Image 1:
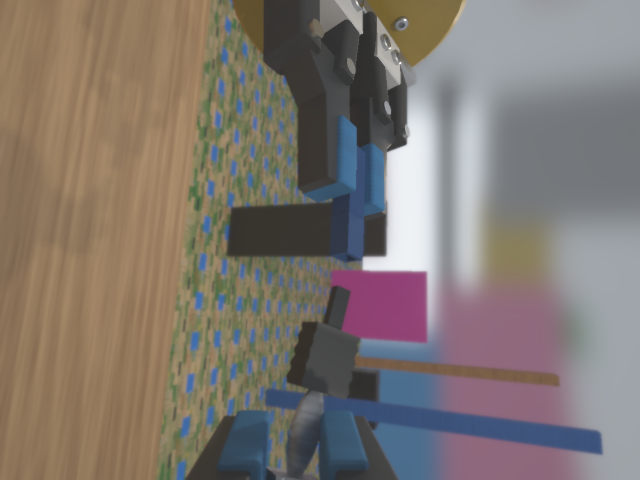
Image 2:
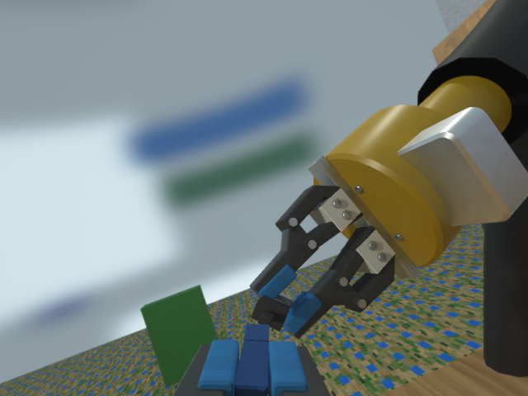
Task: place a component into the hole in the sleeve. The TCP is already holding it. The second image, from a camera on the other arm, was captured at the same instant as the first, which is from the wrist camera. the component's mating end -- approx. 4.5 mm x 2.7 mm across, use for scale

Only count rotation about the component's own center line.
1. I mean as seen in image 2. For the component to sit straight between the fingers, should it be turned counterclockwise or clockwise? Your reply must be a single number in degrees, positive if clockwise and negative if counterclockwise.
29
